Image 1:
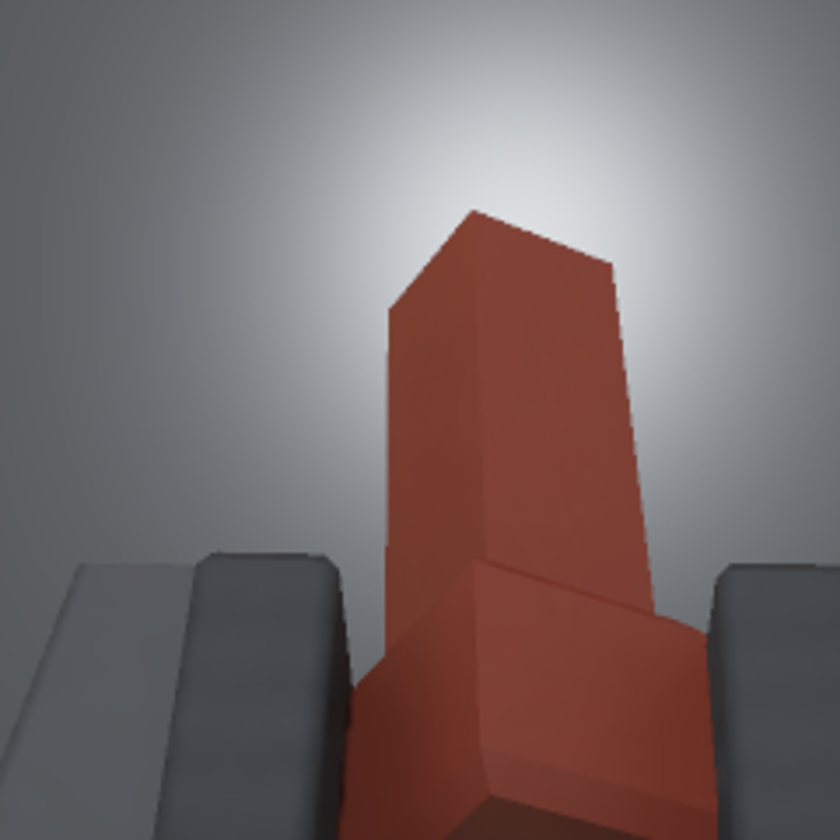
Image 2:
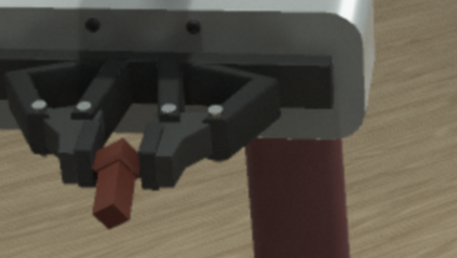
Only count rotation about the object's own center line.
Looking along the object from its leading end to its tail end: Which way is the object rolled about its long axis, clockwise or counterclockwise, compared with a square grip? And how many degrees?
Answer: 31.3° counterclockwise

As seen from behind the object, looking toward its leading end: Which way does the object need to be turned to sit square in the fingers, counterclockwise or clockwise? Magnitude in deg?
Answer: 31.3° counterclockwise

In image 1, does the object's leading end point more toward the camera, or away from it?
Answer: Away

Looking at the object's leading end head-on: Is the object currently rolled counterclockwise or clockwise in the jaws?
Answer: Counterclockwise

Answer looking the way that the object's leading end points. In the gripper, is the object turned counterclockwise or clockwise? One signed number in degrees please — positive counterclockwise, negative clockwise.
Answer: -31.3
